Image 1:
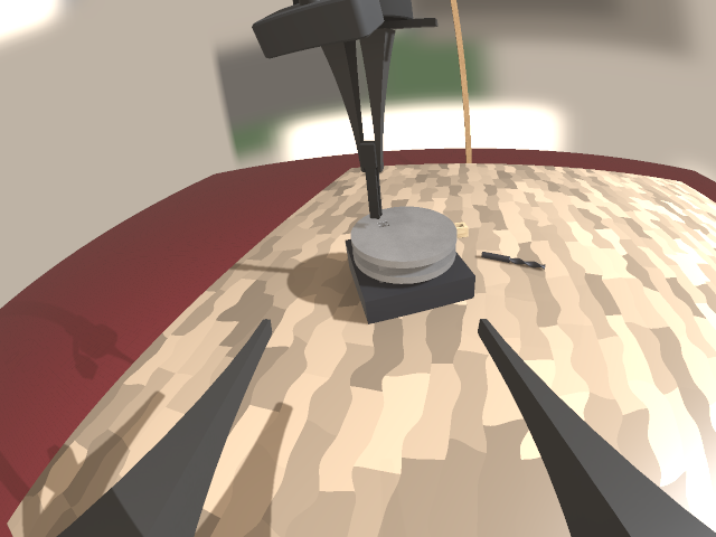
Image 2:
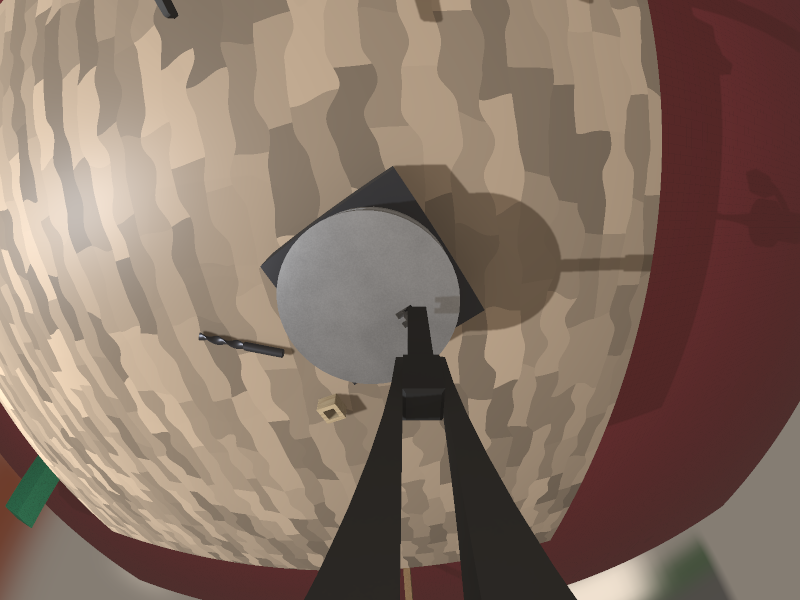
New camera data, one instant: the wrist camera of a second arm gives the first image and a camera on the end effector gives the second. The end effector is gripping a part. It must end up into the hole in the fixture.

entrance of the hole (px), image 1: (383, 224)
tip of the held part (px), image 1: (376, 216)
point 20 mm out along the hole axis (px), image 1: (381, 204)
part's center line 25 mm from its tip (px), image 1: (373, 190)
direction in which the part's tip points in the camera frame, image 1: [0.11, 0.80, 0.59]
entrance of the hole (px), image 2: (408, 316)
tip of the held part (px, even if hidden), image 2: (416, 314)
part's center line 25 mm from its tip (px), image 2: (418, 339)
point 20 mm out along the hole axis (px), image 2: (408, 334)
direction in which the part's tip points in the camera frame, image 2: [0.02, -0.35, 0.94]
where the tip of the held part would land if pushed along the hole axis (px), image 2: (415, 306)
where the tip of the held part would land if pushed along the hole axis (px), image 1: (377, 226)
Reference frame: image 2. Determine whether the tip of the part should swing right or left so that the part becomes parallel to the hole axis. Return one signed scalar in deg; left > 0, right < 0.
0
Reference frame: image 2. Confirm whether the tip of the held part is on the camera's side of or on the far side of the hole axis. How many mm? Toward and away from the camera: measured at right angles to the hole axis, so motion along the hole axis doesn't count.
5 mm to the camera's side
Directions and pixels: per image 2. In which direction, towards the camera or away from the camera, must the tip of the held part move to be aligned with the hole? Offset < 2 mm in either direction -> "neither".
away
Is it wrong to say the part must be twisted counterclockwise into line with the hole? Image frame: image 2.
No
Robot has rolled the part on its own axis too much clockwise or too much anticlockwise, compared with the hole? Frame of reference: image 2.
clockwise
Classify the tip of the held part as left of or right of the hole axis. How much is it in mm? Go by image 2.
4 mm right
